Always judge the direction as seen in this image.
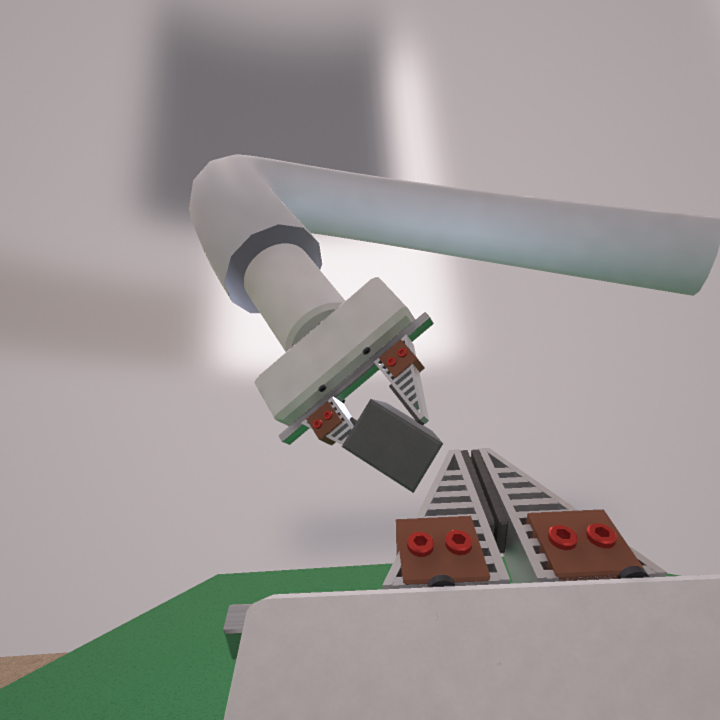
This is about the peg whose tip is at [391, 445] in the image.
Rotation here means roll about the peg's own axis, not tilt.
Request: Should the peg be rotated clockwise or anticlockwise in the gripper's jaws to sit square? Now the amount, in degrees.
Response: 19.1 degrees clockwise
